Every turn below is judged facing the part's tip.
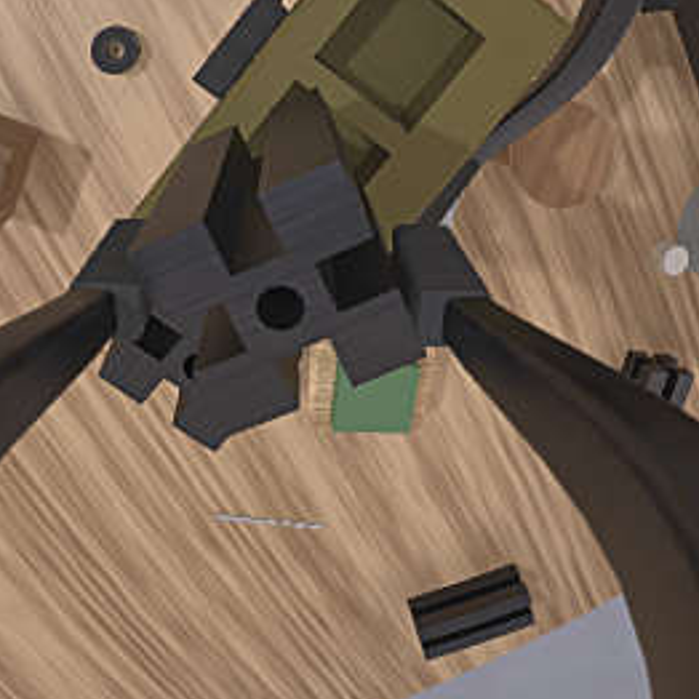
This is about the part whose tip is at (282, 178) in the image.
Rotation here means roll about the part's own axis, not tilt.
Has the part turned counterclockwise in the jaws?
No
